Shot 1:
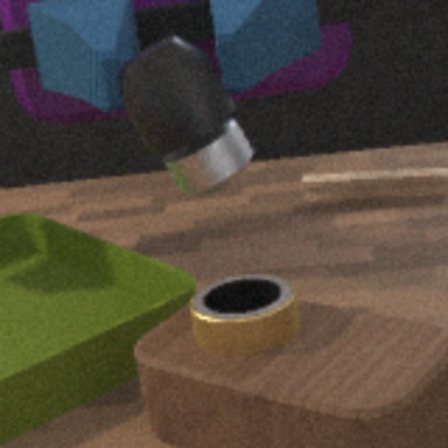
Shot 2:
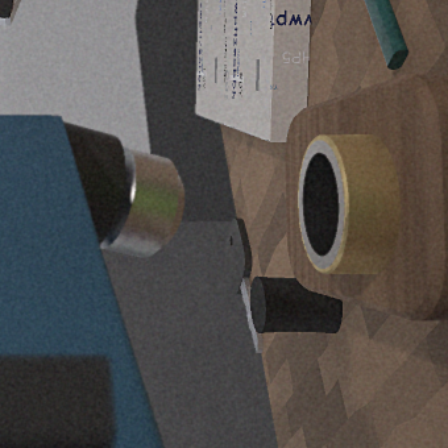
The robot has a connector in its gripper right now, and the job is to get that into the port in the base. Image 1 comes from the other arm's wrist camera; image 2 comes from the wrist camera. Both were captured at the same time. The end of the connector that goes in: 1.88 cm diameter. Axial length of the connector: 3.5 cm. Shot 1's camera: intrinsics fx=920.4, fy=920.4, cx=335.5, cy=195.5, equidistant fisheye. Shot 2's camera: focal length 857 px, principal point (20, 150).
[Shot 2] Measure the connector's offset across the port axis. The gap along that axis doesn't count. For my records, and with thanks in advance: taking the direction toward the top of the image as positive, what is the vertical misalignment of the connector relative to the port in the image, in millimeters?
-1.1 mm
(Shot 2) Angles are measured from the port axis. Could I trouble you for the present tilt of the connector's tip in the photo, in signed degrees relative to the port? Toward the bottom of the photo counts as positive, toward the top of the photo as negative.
+12.9°
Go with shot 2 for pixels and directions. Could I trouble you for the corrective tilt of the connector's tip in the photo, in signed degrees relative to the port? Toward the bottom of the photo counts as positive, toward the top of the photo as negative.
-12.9°
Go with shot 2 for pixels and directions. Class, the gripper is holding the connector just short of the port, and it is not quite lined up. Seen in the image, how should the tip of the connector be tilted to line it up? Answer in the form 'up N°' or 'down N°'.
up 12.9°
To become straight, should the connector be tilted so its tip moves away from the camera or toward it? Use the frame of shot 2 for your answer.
It should be tilted so its tip moves toward the camera.
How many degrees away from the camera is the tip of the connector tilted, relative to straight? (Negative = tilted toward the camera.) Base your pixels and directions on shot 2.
17.1°
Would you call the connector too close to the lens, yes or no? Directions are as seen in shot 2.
Yes
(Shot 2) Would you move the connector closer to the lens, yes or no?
No
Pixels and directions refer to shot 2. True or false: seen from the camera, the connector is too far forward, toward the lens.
True
